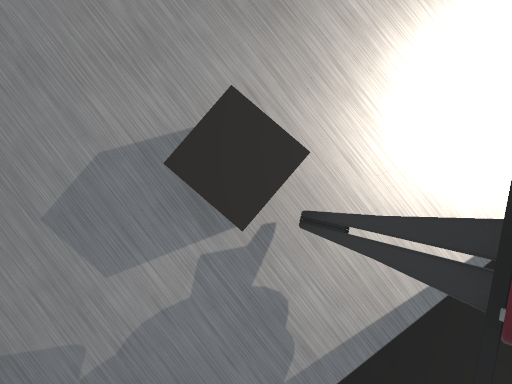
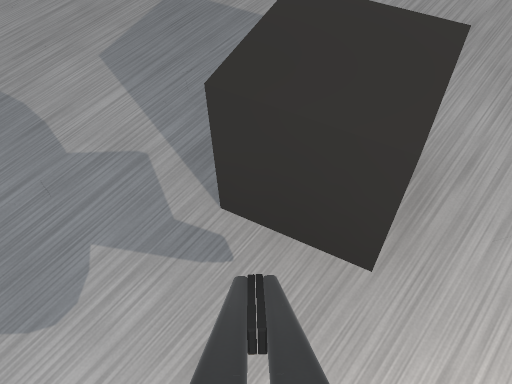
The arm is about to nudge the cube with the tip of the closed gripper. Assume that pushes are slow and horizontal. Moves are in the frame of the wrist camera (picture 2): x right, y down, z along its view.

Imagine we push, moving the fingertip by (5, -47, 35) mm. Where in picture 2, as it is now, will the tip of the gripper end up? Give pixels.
(268, 138)

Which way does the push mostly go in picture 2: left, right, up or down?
up

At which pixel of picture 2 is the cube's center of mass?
(332, 126)

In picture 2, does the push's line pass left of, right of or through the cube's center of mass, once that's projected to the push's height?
Left of it

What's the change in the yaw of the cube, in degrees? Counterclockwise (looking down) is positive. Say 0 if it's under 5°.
-32

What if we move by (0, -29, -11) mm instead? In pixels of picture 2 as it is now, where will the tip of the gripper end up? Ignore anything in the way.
(255, 186)

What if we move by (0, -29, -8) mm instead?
(255, 186)
